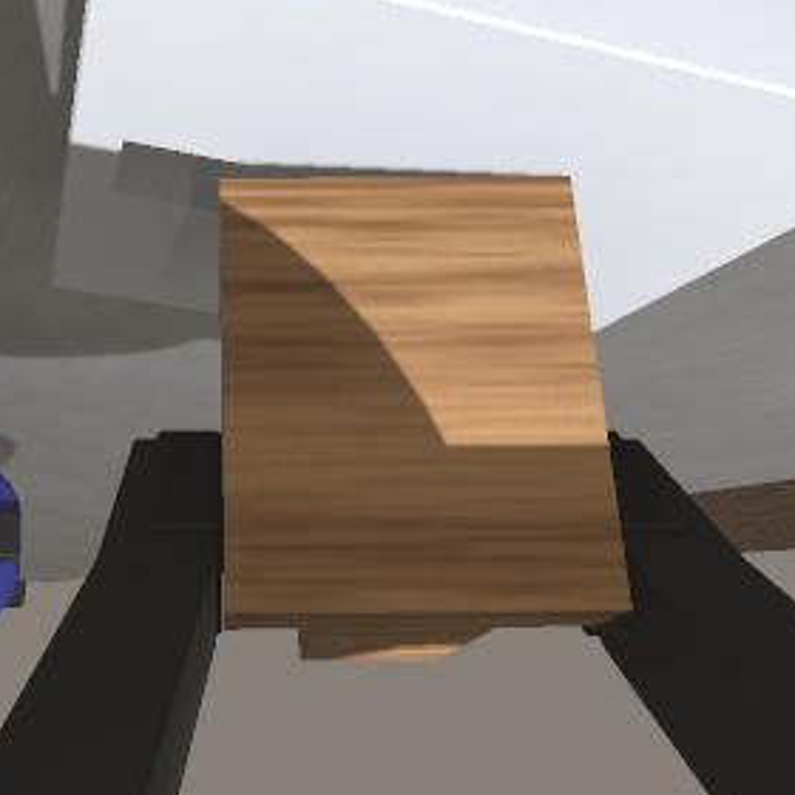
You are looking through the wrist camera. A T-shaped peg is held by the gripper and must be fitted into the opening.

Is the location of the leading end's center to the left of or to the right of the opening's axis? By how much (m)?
Right, 0.015 m

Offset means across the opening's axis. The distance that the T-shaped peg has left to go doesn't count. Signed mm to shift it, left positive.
15 mm

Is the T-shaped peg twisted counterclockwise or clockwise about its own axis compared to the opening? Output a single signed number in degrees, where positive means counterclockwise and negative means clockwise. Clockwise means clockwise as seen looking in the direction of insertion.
12

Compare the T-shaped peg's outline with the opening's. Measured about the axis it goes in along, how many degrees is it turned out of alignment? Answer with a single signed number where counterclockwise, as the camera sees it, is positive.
+12 degrees

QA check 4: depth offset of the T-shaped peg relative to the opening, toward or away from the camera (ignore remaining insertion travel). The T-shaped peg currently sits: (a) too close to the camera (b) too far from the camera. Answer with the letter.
a

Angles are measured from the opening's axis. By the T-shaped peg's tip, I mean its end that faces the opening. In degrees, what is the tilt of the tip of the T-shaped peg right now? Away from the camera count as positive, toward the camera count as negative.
+6°

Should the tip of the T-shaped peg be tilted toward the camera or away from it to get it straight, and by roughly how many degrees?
Toward the camera, 6°

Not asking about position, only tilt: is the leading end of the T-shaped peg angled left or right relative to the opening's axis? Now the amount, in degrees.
Left, 7°

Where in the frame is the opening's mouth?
(257, 244)

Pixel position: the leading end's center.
(369, 264)

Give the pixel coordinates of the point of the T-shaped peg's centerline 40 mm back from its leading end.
(389, 572)

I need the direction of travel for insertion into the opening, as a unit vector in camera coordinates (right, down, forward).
[0.10, -0.97, 0.21]

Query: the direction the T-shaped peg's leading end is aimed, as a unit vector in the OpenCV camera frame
[-0.01, -0.95, 0.32]

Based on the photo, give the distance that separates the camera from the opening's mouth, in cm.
13.8 cm

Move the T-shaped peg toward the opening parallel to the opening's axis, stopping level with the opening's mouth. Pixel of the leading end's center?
(372, 232)

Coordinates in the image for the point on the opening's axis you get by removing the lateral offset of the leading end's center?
(254, 275)
